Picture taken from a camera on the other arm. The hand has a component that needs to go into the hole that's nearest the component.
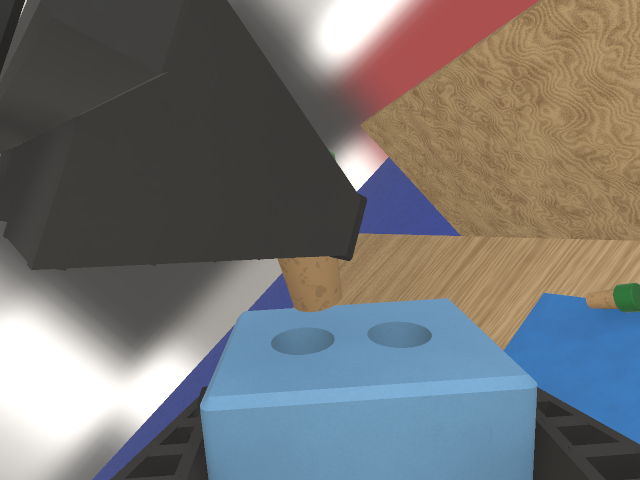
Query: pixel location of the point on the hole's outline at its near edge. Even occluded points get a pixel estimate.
[303, 354]
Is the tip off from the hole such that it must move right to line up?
No
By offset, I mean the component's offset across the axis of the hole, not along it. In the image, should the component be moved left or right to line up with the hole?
Left
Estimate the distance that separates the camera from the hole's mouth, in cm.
12.0 cm
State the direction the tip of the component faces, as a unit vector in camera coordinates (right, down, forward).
[0.19, 0.93, 0.31]
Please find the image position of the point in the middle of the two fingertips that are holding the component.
[309, 222]
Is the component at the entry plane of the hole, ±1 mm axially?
No
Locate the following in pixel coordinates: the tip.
[317, 299]
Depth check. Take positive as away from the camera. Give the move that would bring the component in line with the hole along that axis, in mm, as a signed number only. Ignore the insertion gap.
-3.9
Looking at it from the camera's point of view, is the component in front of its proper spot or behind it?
behind
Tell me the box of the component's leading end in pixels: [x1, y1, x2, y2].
[293, 288, 342, 312]
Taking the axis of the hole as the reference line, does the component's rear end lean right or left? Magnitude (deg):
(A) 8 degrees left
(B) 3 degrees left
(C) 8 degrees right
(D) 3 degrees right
A
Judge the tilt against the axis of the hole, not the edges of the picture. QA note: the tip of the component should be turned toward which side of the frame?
Left
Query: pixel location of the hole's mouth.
[302, 340]
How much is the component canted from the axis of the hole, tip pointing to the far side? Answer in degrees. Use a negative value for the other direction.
8
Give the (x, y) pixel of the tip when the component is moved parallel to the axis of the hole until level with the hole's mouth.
[319, 333]
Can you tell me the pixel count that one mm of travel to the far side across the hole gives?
1.5
